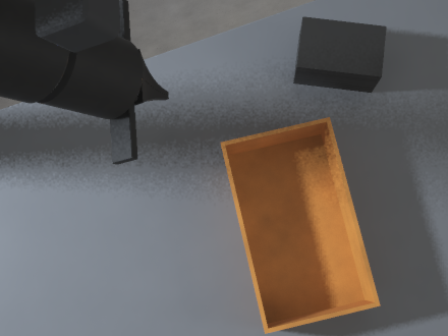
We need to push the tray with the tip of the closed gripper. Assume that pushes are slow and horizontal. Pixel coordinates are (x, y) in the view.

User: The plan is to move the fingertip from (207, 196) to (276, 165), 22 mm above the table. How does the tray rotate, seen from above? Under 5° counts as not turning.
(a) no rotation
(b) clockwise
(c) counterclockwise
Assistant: b
